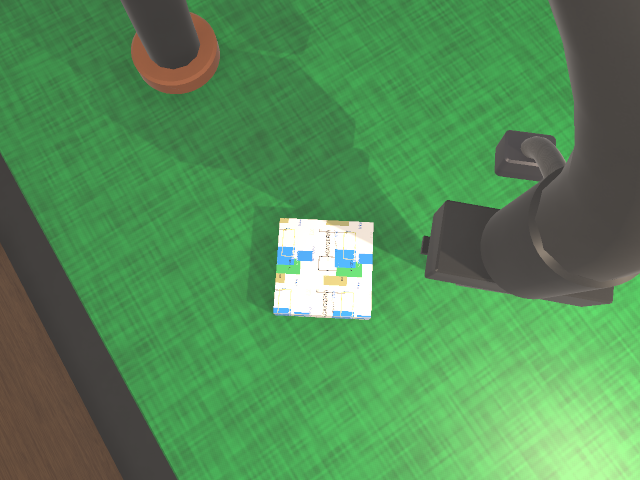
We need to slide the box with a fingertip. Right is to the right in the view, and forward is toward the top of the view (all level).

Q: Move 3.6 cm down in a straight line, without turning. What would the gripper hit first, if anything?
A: The table
